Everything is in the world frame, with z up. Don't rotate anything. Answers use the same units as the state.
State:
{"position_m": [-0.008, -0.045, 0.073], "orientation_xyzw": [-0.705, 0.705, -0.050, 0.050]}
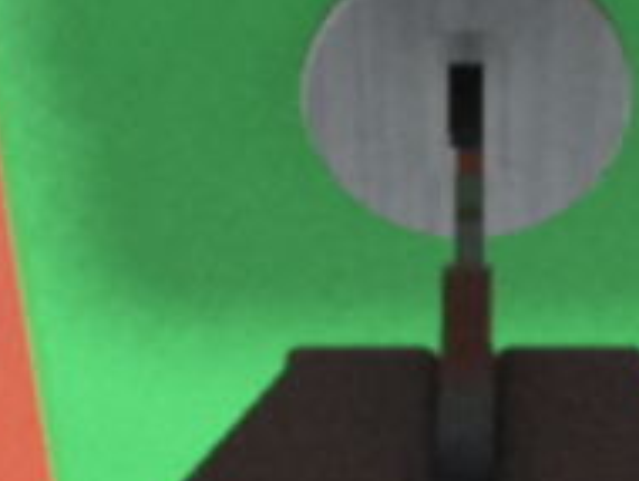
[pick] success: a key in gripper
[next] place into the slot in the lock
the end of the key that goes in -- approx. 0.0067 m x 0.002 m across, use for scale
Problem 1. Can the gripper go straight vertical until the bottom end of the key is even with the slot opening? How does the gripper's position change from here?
[0.000, 0.000, -0.007]
